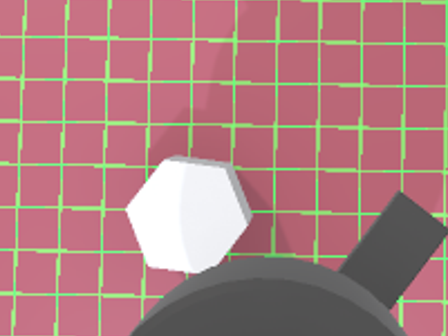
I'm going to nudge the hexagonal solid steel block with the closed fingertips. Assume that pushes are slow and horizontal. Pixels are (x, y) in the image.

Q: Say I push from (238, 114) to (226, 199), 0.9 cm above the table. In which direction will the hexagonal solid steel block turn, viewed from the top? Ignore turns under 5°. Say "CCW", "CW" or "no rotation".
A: CW

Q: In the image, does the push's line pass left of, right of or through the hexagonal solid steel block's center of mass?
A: Right of it

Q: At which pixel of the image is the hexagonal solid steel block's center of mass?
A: (191, 212)

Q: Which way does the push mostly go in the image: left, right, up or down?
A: down
